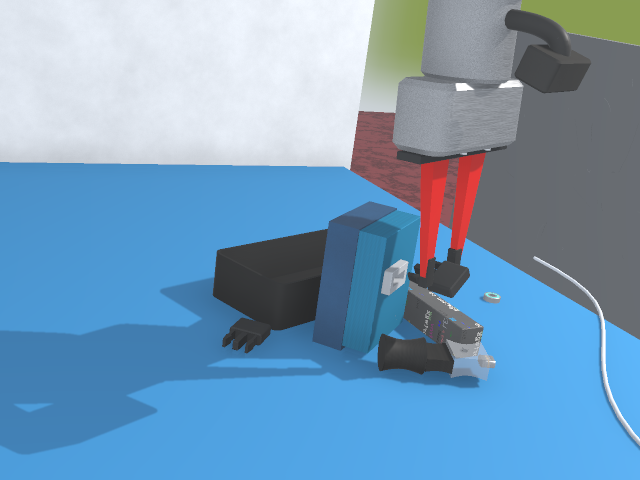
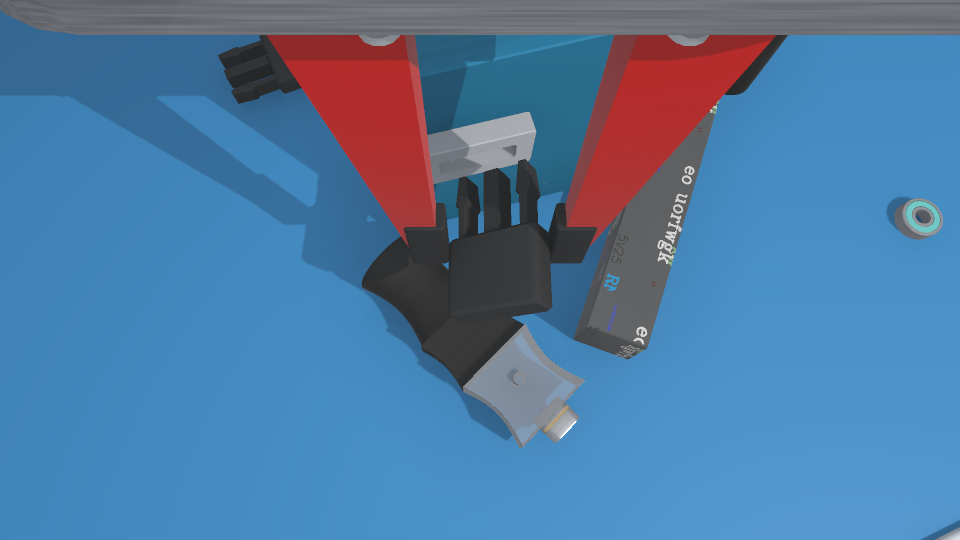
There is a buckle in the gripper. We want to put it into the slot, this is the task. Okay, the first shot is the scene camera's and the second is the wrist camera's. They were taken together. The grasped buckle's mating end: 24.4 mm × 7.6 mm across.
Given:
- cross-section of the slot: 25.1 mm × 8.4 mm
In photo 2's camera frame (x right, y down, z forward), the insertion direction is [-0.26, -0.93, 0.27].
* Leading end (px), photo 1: [415, 268]
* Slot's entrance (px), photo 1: [398, 278]
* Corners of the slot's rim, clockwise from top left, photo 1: [394, 277], [405, 269], [403, 278], [392, 287]
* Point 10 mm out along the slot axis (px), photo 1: [410, 281]
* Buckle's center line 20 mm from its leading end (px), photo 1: [436, 275]
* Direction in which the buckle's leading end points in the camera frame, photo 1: [-0.75, -0.25, 0.62]
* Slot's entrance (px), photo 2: [478, 159]
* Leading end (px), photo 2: [497, 174]
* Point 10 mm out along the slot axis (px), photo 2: [486, 187]
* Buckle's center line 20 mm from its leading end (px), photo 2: [497, 236]
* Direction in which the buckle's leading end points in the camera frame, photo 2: [0.00, -0.94, 0.34]
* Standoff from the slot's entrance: 12 mm
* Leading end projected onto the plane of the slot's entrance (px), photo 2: [486, 139]
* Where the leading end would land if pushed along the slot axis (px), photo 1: [402, 264]

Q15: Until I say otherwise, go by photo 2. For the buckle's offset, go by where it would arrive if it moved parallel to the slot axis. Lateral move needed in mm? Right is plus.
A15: -4 mm

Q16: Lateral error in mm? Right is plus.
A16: 4 mm

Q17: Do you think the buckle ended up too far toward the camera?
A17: Yes

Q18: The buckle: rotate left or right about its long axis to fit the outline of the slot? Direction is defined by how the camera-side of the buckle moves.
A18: Right

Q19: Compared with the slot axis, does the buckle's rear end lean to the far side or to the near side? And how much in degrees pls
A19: 6 degrees to the near side

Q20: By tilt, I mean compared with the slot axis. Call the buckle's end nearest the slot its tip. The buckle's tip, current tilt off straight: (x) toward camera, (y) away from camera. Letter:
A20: y

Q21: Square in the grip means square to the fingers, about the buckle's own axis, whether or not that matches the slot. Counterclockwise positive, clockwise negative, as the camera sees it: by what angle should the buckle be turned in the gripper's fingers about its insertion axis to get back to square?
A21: -30°

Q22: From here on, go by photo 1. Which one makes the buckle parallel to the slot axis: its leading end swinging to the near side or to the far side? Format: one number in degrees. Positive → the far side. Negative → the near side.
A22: -15
